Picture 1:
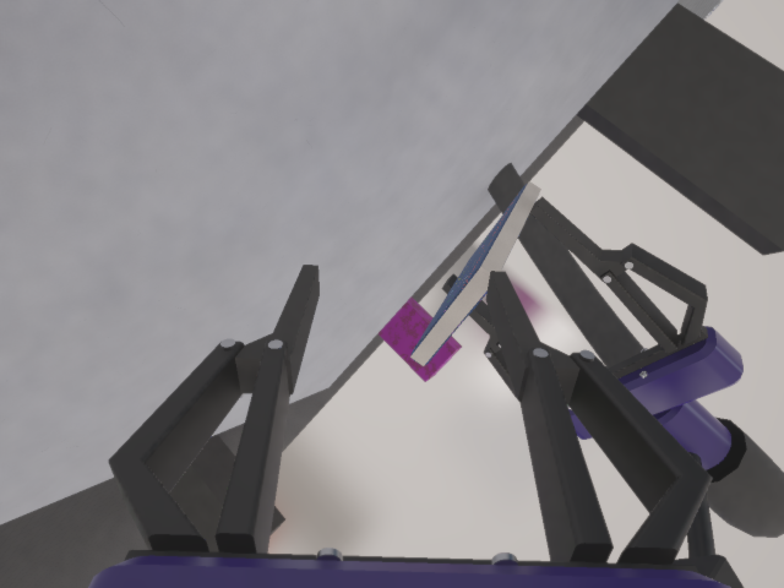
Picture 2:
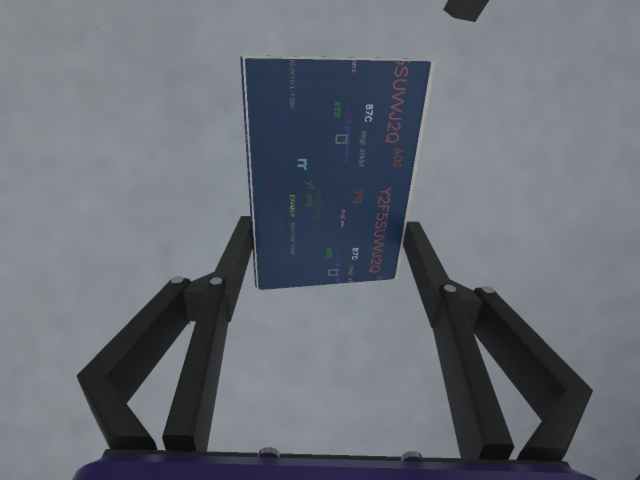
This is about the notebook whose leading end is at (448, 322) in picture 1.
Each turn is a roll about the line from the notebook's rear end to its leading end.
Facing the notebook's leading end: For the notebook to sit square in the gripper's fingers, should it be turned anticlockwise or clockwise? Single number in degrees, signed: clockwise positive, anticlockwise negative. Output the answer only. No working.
+10.3
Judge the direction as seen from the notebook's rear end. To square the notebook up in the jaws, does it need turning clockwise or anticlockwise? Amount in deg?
Anticlockwise, 10.3°
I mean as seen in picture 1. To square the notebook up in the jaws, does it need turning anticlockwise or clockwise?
Clockwise
